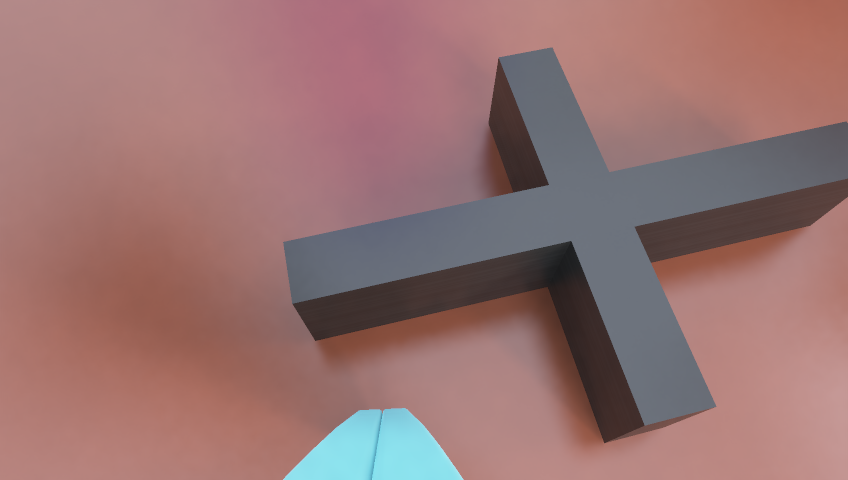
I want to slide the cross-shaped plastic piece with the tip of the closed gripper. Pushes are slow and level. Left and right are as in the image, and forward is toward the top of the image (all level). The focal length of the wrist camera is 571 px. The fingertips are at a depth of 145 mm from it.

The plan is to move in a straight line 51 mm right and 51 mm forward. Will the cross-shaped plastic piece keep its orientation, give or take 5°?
Yes.
